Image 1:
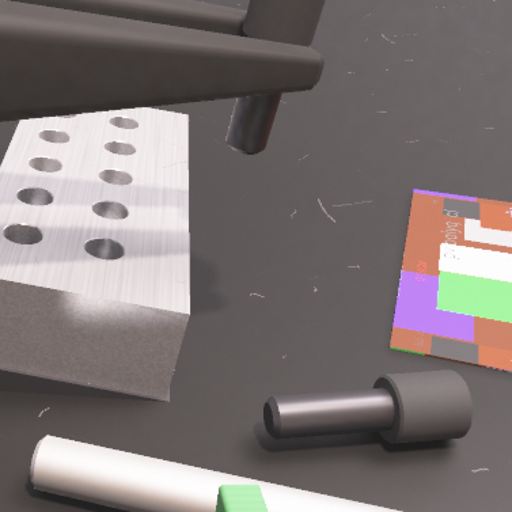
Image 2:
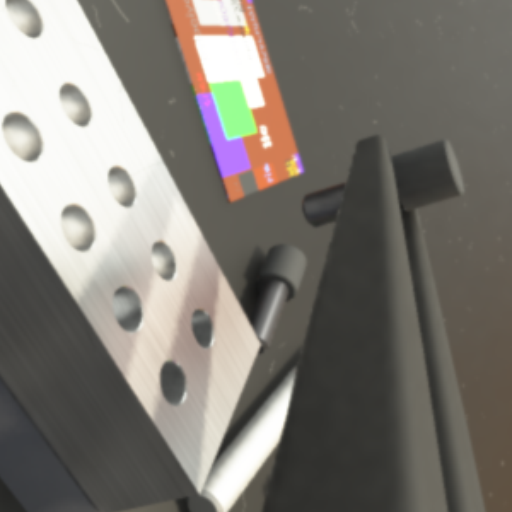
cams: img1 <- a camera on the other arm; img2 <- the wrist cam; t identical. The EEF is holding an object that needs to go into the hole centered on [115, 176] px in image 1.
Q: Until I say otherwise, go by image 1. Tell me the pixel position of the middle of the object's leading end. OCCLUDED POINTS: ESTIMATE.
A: [244, 148]

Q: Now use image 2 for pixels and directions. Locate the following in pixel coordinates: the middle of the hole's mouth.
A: [122, 186]

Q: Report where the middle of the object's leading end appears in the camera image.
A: [307, 212]

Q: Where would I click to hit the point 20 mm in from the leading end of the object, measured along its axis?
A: [383, 188]

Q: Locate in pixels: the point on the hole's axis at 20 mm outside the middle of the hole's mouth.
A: [208, 157]

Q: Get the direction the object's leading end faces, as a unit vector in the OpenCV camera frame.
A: [-0.93, 0.28, 0.22]

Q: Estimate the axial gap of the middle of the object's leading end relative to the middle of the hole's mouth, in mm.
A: 24.8

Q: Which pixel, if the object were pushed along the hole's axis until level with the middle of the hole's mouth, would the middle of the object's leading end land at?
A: [218, 239]

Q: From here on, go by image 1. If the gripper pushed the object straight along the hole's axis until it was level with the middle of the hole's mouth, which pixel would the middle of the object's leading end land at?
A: [215, 247]

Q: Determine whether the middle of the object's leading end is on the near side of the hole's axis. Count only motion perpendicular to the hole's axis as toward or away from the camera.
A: Yes

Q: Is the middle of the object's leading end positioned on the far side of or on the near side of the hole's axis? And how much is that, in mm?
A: 24.9 mm to the near side

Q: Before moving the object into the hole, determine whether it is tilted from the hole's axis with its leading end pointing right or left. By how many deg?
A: 0°

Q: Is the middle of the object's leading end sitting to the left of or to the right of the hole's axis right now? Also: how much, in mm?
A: 27.3 mm right

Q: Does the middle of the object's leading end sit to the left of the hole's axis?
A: No
